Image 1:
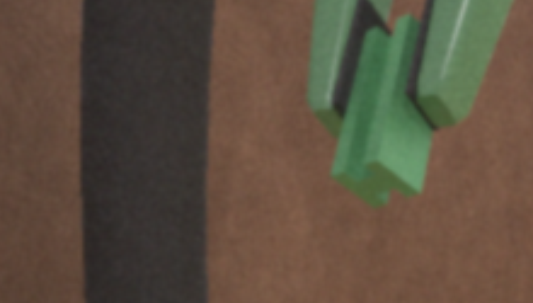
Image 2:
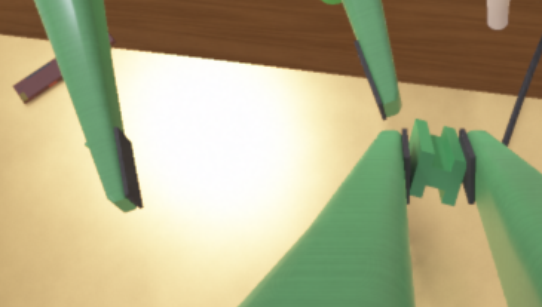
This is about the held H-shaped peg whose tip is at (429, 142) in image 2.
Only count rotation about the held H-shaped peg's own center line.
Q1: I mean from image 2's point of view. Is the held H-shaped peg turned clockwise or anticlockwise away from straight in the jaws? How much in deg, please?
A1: 15° clockwise
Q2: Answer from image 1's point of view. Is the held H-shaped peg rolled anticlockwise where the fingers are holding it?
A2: yes
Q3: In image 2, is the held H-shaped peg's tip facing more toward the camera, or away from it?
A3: away
